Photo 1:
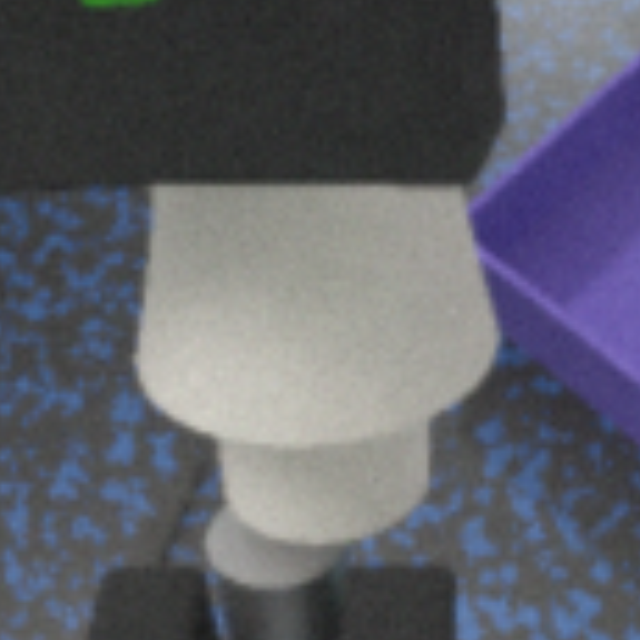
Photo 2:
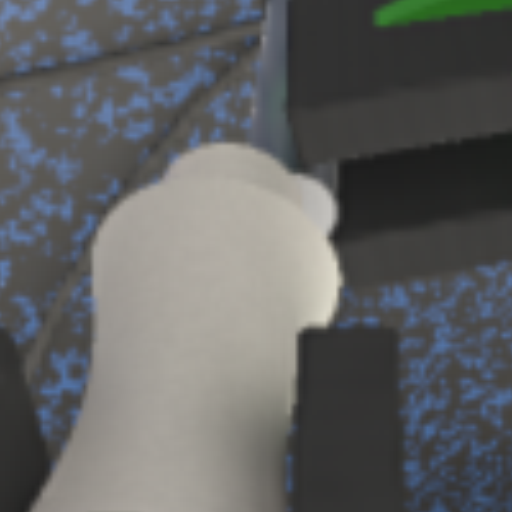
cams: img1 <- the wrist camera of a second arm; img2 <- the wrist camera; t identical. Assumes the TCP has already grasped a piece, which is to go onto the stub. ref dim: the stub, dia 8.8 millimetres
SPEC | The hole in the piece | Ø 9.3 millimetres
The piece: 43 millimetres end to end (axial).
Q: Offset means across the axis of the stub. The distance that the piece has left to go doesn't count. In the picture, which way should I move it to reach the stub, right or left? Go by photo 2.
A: right
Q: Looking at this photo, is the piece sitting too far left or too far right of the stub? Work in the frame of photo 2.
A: It's sitting too far left.
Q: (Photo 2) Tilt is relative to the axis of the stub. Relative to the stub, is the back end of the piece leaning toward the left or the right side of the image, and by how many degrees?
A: Toward the left side, 3 degrees
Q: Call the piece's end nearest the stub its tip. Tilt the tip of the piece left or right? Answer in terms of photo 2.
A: Left
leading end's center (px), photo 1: (327, 478)
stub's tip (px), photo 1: (277, 534)
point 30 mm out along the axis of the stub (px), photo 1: (218, 71)
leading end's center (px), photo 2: (230, 200)
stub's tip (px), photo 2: (287, 212)
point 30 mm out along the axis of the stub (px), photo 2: (269, 466)
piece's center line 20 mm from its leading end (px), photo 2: (197, 357)
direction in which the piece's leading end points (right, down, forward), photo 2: [0.02, -0.79, 0.61]
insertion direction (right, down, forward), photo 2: [-0.03, -0.79, 0.61]
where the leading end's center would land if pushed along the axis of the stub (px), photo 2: (231, 197)
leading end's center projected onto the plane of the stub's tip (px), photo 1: (327, 484)
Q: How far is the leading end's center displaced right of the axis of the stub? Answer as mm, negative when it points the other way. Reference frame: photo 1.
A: 3.4
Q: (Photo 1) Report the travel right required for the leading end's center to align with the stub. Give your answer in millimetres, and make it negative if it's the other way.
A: -3.4
